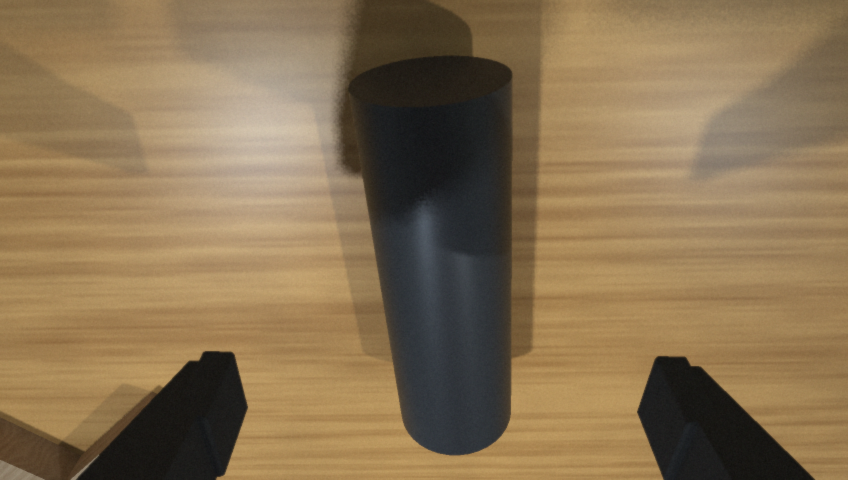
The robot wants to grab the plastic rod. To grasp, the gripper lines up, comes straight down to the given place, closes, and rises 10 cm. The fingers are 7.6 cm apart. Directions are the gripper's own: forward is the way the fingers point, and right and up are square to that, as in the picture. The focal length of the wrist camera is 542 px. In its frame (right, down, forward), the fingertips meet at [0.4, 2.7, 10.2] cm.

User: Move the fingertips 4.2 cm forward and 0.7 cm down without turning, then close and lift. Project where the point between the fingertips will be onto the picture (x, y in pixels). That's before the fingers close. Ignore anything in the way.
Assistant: [439, 275]

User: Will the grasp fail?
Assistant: No.

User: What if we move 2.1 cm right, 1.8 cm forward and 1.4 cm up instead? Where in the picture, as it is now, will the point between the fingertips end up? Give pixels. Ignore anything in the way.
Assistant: [545, 264]

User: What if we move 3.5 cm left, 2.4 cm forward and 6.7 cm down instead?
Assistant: [315, 476]
